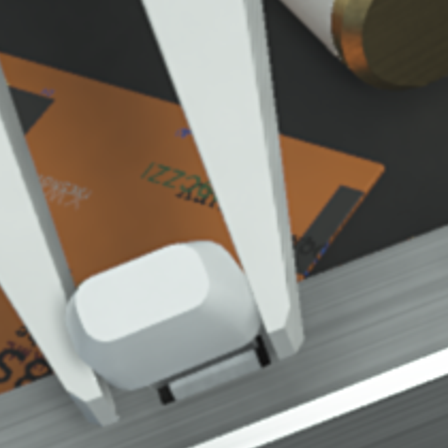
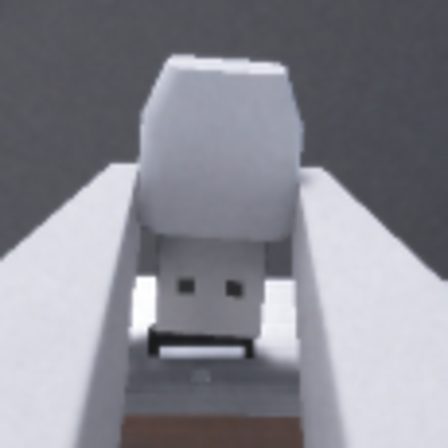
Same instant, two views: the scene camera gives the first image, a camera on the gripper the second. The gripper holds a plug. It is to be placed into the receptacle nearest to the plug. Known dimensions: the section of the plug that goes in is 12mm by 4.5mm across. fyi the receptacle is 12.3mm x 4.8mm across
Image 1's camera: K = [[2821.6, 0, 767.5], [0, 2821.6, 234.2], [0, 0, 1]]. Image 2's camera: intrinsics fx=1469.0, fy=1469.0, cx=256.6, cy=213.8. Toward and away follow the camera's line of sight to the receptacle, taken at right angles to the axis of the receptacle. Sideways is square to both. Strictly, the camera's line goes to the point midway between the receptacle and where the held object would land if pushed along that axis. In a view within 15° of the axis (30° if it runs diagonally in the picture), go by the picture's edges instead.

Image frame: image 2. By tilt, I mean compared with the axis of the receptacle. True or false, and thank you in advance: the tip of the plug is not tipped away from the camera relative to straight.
True
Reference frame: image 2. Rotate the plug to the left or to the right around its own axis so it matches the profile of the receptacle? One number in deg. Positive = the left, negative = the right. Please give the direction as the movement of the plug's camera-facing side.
-0.3
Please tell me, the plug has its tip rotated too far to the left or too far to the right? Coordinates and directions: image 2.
Too far to the left.
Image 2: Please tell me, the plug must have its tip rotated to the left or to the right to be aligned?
To the right.
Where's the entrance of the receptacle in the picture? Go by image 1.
(212, 369)
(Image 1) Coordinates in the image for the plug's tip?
(198, 350)
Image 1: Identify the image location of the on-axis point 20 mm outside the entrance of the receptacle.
(158, 246)
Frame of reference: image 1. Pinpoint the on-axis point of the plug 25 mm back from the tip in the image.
(152, 303)
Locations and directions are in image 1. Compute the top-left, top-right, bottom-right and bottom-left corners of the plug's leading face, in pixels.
(137, 352), (243, 309), (258, 347), (152, 391)
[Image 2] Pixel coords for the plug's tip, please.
(206, 328)
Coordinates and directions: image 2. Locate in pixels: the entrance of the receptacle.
(201, 340)
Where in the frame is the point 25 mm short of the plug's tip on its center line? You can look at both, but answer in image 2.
(223, 110)
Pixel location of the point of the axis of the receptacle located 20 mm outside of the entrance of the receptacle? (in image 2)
(202, 219)
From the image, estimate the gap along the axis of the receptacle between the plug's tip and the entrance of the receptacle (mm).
2.9 mm
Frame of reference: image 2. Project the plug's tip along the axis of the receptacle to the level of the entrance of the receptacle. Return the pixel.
(206, 345)
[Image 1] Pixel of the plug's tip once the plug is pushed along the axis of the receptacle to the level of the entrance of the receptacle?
(205, 367)
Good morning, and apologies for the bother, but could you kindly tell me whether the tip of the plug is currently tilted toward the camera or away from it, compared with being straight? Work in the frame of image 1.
Away
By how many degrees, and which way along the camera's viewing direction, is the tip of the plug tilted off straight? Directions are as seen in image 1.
29.5° away from the camera
